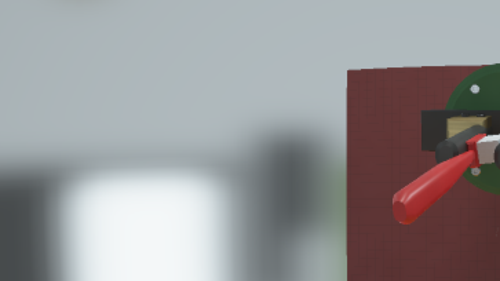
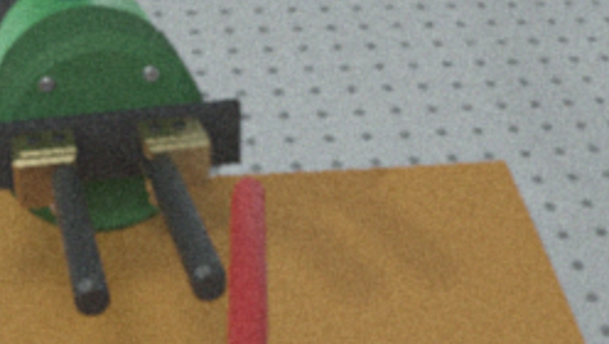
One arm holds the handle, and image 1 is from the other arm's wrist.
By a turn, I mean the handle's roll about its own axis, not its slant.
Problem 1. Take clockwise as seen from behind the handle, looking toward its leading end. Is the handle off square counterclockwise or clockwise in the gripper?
clockwise
